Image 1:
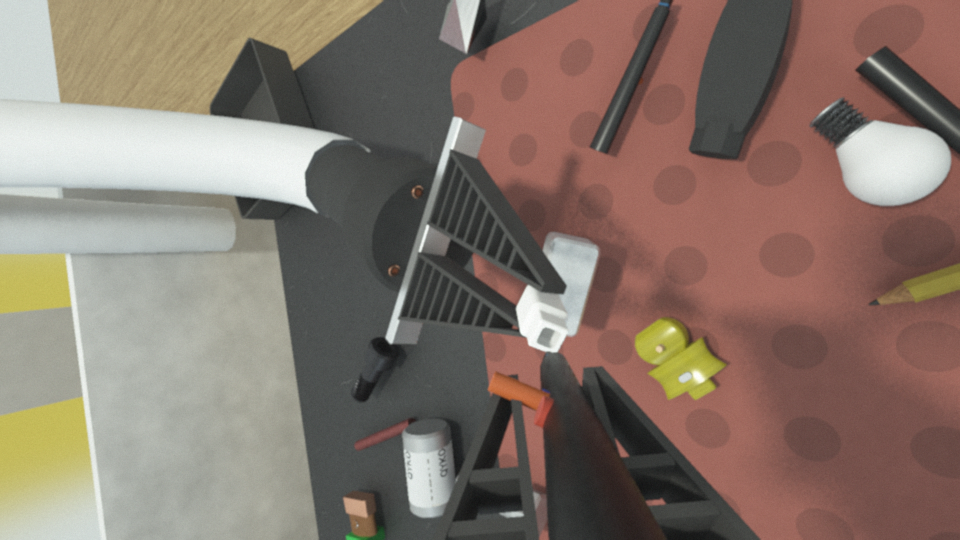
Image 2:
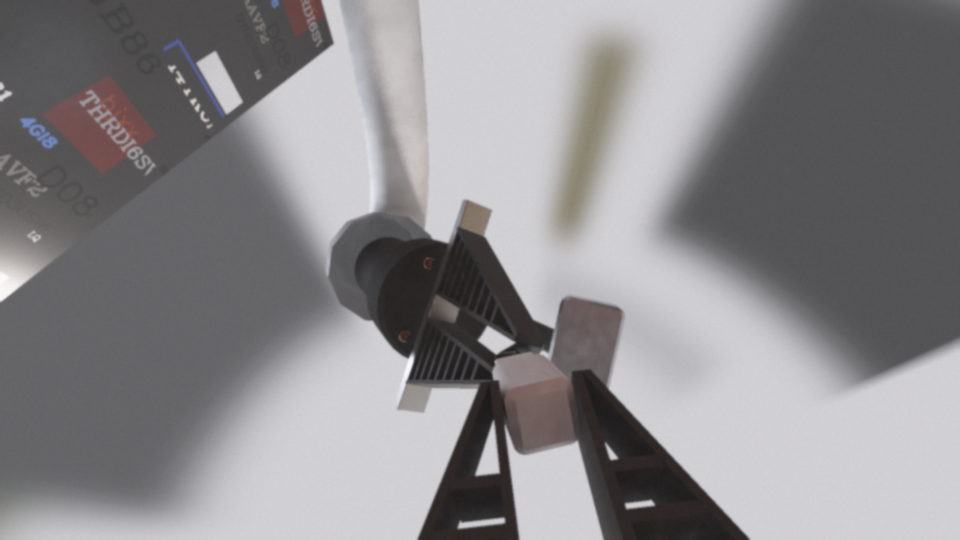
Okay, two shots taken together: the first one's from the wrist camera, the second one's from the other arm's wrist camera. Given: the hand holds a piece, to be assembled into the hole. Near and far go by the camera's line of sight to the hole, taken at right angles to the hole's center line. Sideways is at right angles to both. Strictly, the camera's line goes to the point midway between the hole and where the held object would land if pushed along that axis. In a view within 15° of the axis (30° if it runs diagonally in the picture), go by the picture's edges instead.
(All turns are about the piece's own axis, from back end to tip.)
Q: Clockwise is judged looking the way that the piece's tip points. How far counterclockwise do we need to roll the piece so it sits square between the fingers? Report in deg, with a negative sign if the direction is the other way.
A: 27.8

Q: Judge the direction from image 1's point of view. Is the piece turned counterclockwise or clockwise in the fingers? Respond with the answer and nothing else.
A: Clockwise
